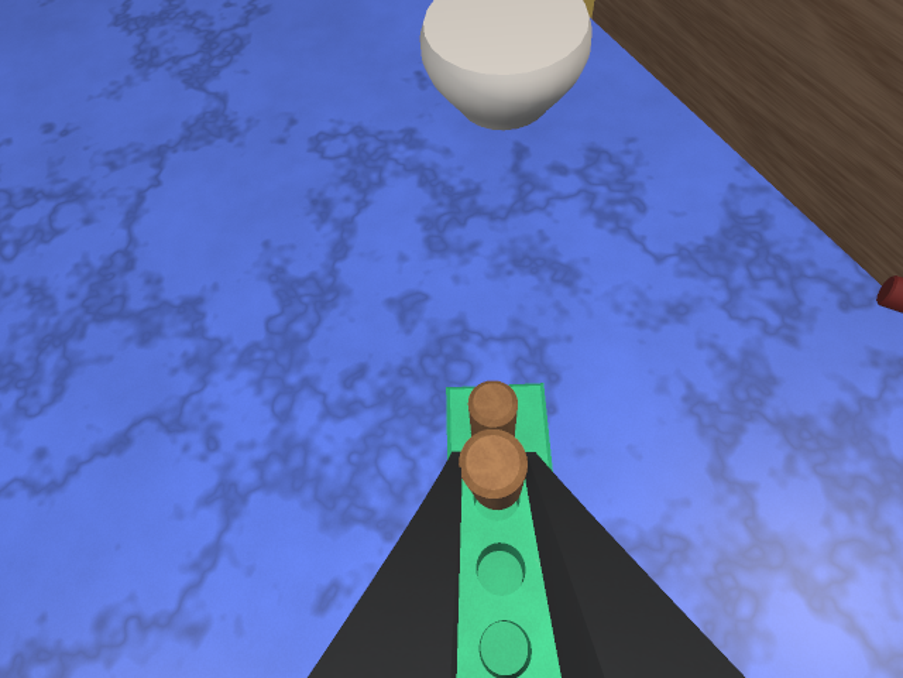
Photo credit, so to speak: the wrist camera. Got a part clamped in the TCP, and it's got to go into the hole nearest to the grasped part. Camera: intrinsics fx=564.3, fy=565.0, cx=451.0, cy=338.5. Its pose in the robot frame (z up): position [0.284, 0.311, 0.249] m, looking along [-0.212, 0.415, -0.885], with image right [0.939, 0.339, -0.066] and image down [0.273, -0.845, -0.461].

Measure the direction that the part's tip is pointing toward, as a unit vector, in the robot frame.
[-0.02, 0.14, -0.99]
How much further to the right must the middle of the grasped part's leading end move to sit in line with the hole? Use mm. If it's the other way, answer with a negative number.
0
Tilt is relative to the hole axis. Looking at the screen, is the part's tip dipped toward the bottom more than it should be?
No
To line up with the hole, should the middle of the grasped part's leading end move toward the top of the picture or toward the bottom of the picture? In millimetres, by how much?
0 mm
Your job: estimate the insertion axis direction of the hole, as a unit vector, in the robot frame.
[0.00, 0.00, -1.00]
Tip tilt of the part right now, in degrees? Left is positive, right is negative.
-2°
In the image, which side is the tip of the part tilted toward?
Right
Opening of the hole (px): (496, 496)
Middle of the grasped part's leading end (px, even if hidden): (496, 484)
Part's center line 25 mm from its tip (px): (495, 476)
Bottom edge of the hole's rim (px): (497, 520)
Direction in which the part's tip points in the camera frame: [0.09, 0.34, 0.94]
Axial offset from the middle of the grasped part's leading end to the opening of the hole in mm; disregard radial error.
Can't tell exactly from nearly end-on: about 17 to 41 mm. A side view would settle it.
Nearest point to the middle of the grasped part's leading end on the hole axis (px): (496, 484)
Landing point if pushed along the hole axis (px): (496, 496)
